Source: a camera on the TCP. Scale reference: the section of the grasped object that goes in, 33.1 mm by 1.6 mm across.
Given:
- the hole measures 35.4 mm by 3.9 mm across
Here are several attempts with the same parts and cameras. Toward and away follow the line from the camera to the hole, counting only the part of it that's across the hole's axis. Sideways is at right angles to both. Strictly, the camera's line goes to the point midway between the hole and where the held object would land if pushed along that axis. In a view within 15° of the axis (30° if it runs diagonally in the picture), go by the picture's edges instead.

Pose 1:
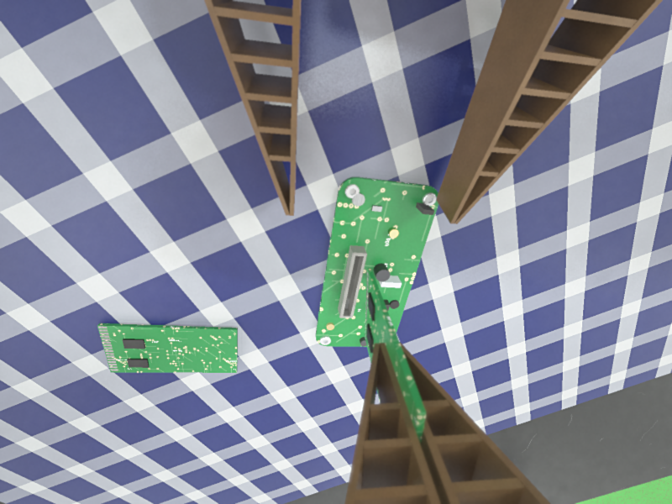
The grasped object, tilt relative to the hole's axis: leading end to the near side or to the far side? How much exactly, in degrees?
Far side, 7°
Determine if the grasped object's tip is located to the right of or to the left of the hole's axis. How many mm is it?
Right, 4.2 mm
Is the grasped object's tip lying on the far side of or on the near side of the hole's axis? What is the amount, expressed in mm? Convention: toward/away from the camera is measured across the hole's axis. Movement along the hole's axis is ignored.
Near side, 5.3 mm
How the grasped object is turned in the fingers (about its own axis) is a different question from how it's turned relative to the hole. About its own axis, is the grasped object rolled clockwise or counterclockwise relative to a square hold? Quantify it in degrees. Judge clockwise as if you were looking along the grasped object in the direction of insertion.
0°

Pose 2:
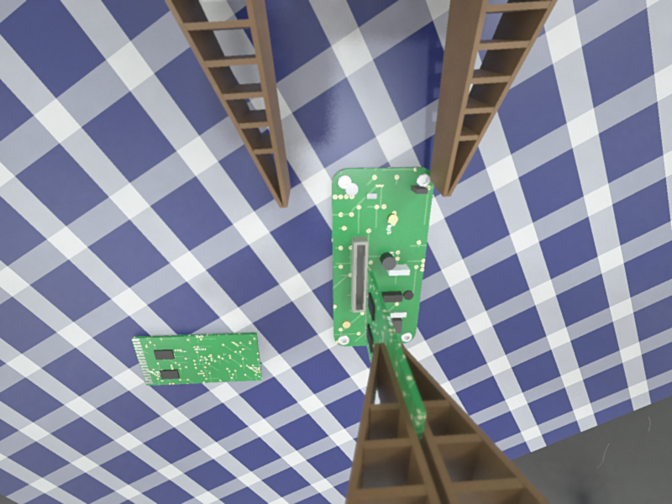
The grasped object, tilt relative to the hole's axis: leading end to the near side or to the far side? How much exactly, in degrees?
0°
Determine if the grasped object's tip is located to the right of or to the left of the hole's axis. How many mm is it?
Right, 0.1 mm
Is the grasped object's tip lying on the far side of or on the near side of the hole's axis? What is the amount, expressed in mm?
Near side, 0.4 mm
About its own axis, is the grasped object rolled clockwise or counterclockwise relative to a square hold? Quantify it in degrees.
0°

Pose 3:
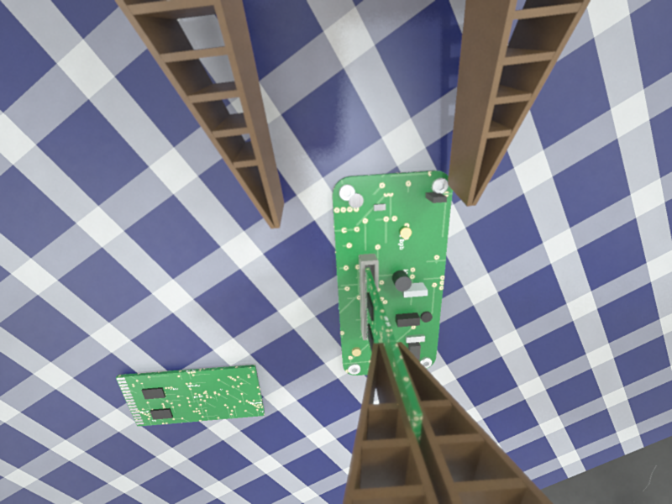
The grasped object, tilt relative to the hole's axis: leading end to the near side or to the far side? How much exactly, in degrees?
0°
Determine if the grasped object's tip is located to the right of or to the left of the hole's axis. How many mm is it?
Left, 1.1 mm
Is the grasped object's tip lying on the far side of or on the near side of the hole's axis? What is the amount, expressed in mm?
Near side, 0.4 mm
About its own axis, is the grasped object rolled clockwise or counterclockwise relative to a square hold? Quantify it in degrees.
Counterclockwise, 3°

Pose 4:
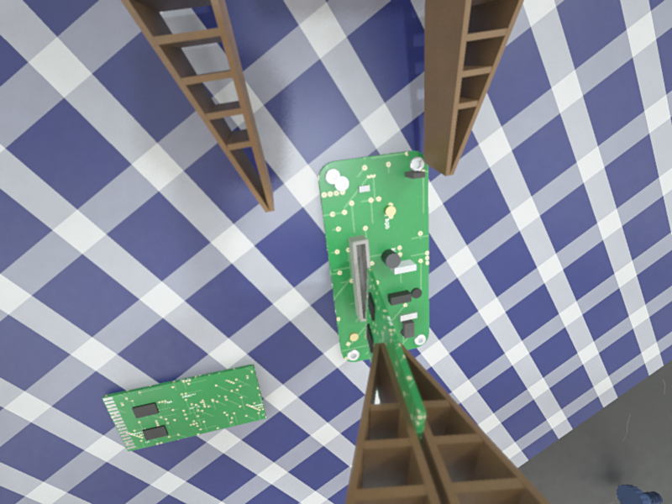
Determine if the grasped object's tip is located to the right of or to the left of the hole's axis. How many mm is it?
Left, 3.4 mm
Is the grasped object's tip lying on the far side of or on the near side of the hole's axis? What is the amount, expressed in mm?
Far side, 5.1 mm
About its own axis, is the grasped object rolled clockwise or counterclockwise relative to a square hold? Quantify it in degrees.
0°

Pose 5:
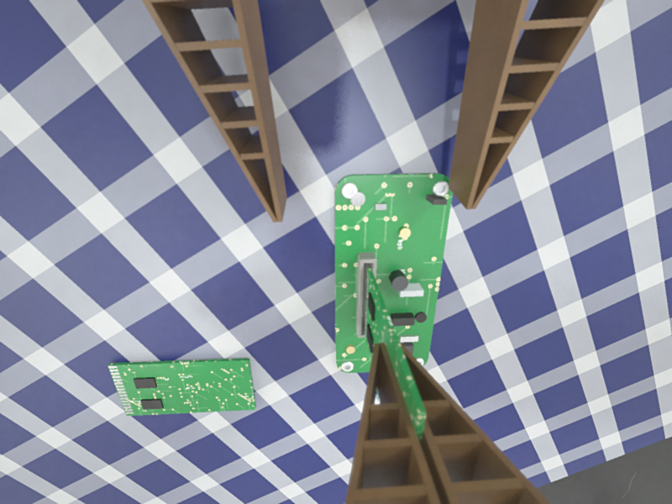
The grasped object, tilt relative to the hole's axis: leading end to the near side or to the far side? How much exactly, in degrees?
0°
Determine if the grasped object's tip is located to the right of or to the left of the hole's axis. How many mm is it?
0.0 mm
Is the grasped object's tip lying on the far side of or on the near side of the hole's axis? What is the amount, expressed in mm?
0.0 mm
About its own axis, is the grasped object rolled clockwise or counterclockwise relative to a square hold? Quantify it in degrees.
0°

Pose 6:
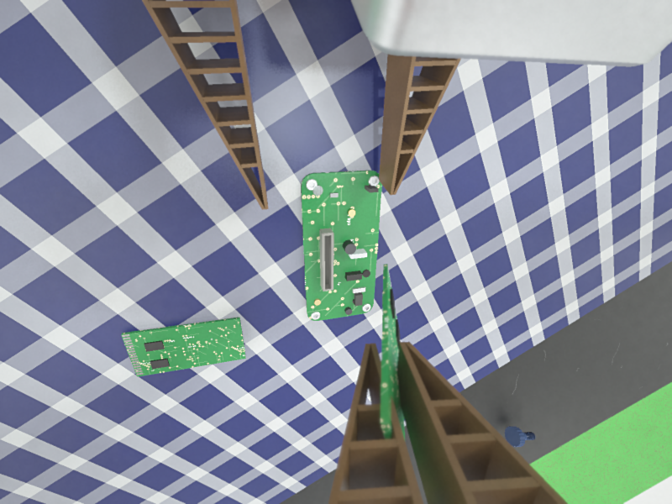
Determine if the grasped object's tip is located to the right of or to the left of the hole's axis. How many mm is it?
Right, 17.6 mm
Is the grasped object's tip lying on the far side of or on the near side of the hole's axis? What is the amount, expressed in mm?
Near side, 4.6 mm
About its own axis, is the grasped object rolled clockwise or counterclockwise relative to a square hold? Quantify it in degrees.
Counterclockwise, 13°

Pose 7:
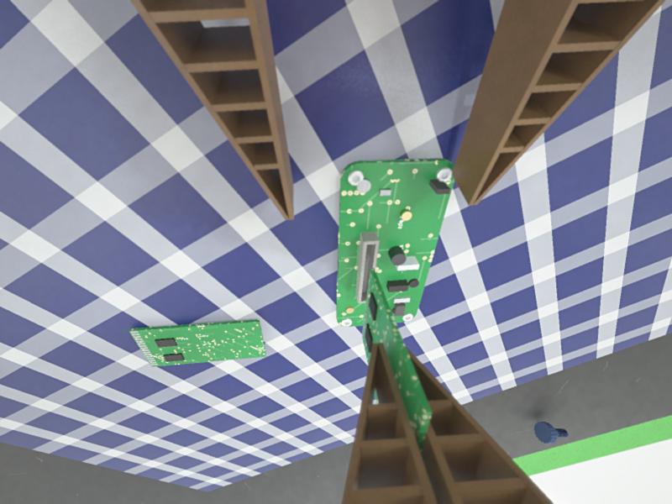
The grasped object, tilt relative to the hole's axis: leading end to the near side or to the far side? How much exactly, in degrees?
Far side, 16°
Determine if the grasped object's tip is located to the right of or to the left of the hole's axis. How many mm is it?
Left, 3.4 mm
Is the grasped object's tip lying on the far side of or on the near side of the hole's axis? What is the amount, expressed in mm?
Near side, 1.3 mm
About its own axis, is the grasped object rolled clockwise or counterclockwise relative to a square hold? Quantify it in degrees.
Clockwise, 4°

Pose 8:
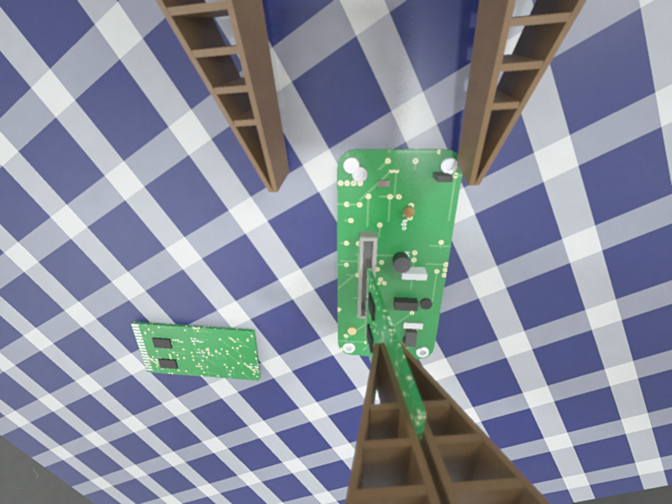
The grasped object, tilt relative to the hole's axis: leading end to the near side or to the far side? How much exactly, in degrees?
0°
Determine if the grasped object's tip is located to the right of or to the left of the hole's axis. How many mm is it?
Right, 0.3 mm
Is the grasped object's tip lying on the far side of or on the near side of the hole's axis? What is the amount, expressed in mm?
Far side, 8.9 mm
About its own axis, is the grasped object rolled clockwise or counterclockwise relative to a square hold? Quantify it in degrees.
0°
